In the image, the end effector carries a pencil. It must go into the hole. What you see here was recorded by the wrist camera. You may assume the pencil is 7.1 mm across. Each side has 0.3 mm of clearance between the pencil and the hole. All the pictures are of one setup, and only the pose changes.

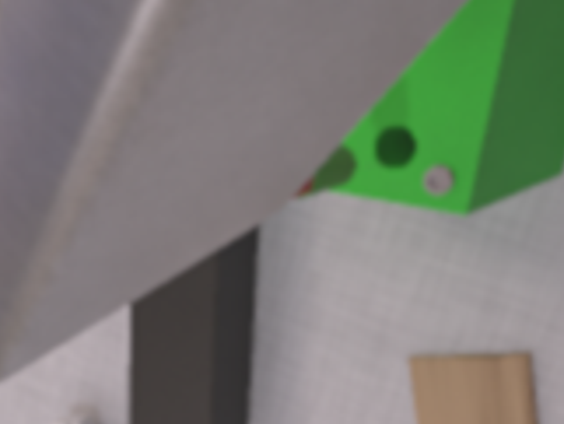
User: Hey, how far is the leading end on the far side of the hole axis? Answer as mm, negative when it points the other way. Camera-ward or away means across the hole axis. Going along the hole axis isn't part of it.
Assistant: 0.0

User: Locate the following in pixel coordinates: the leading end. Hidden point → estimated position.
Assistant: x=339, y=164

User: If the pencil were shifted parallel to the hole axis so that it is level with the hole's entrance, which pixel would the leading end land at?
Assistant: x=394, y=147

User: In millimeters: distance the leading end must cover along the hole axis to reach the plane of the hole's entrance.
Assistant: 20.6 mm

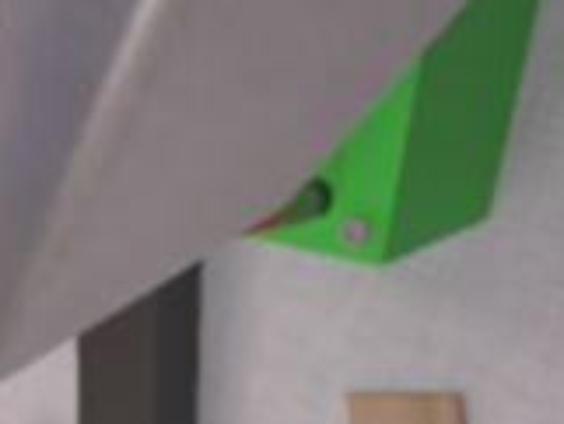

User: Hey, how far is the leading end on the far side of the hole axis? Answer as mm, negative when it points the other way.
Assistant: -2.7

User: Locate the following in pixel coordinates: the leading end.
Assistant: x=303, y=203

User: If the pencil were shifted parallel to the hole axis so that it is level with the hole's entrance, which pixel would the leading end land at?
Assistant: x=326, y=195

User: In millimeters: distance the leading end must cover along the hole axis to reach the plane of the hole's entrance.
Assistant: 8.3 mm

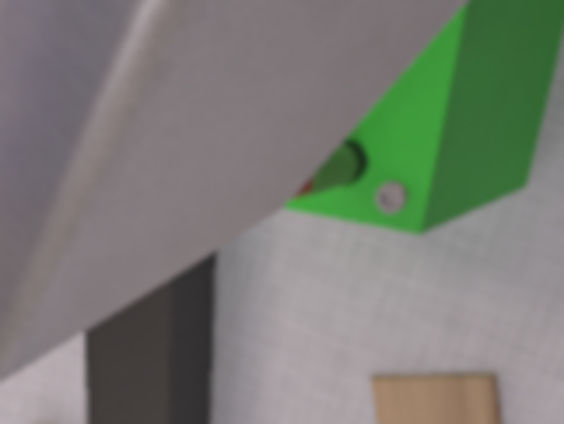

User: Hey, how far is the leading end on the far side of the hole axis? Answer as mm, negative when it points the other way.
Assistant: 0.0

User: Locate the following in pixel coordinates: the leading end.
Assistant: x=339, y=164

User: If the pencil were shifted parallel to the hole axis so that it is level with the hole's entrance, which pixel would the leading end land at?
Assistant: x=345, y=162

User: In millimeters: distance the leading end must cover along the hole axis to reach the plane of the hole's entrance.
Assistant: 2.2 mm
